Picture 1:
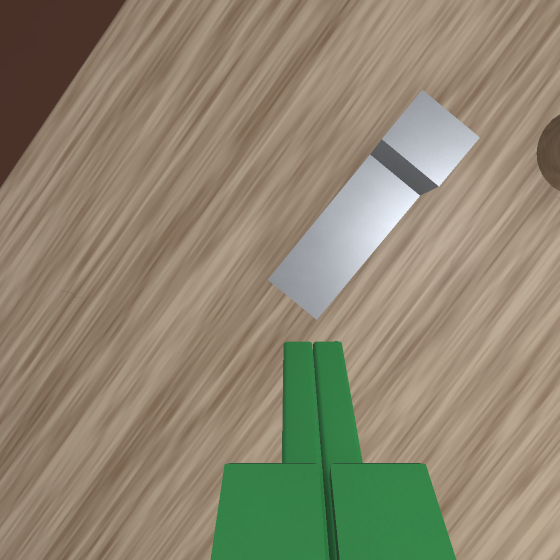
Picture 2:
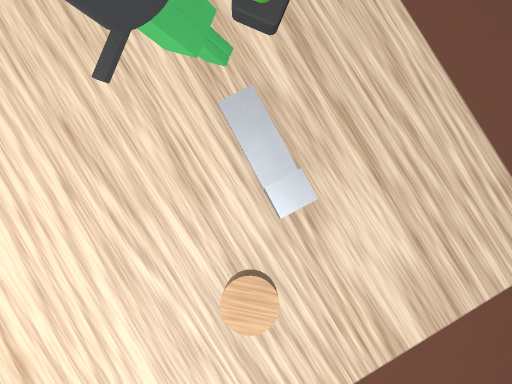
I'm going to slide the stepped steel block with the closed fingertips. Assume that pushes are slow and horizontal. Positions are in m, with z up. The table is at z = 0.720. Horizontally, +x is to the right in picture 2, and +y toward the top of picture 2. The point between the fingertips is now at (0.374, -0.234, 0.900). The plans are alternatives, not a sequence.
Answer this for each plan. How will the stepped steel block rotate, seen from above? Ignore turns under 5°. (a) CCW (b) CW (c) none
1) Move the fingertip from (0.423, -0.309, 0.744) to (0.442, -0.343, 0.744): c
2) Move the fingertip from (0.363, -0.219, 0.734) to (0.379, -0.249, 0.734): c
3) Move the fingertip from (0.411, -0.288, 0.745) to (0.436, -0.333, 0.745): c
